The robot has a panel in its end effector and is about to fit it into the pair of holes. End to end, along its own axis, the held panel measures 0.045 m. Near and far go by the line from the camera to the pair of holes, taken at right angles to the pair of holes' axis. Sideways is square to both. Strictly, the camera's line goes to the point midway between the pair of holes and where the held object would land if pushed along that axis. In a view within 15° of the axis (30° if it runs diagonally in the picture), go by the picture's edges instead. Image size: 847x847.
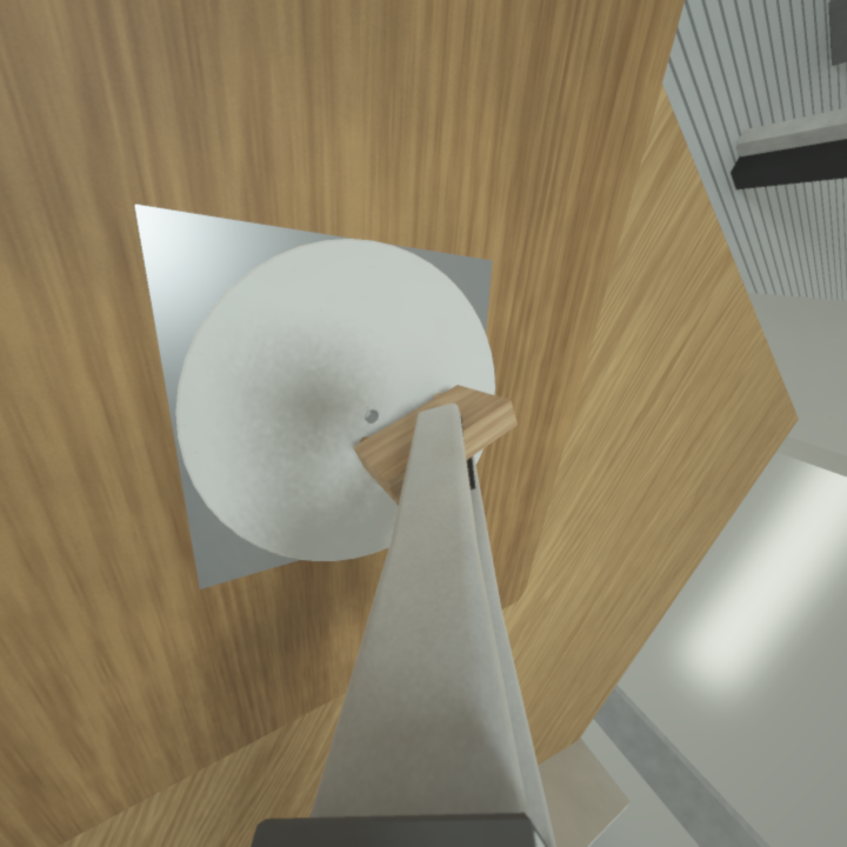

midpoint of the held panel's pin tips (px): (402, 419)
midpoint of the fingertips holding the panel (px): (447, 434)
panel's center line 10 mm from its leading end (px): (412, 424)
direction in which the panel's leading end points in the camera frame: [-0.47, -0.24, 0.85]
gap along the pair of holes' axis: 0.2 cm
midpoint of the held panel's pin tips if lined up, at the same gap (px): (414, 413)
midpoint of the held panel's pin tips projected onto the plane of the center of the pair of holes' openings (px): (401, 418)
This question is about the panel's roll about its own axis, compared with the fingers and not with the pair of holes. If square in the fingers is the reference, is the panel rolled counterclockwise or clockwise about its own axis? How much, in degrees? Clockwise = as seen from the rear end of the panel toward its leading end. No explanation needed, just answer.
0°
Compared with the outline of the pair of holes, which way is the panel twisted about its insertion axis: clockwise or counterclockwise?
It's twisted counterclockwise.
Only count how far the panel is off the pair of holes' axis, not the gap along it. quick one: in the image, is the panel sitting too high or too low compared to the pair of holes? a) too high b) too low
b
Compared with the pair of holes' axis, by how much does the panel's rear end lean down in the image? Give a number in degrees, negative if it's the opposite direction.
0
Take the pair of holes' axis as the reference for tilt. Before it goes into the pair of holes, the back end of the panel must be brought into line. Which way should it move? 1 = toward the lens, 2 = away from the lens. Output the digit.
2
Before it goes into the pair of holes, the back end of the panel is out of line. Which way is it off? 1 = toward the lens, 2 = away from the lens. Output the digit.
1
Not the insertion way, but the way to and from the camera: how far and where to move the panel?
4 mm farther from the camera
